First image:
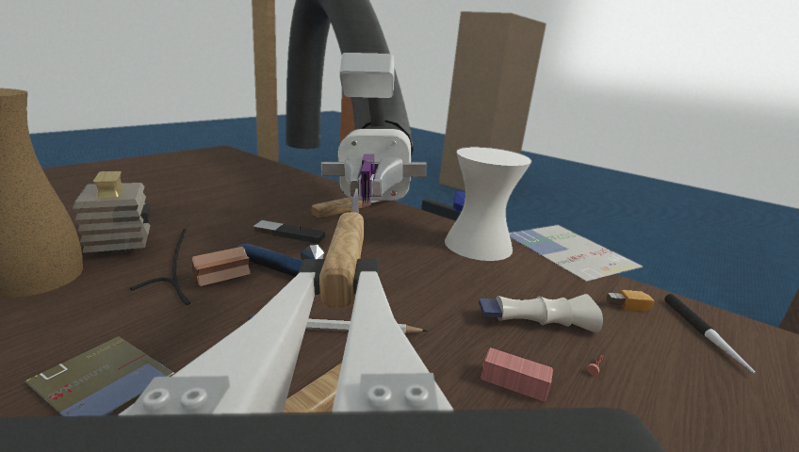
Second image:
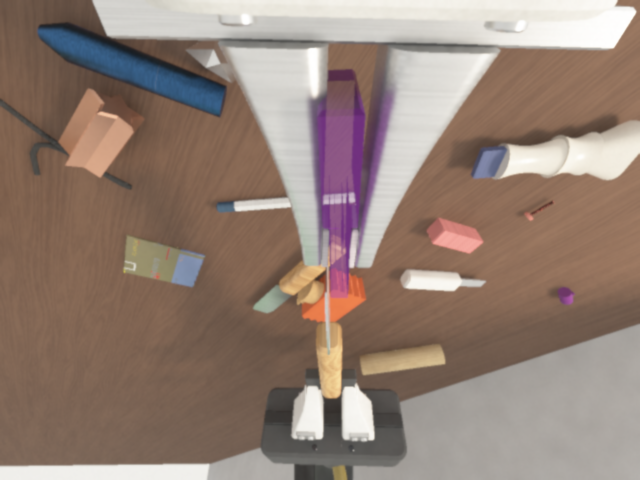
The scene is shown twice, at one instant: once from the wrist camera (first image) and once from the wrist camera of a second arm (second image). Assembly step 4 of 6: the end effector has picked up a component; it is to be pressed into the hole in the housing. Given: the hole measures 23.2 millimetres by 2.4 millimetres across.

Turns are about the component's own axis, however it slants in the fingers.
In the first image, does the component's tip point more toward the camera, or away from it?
away
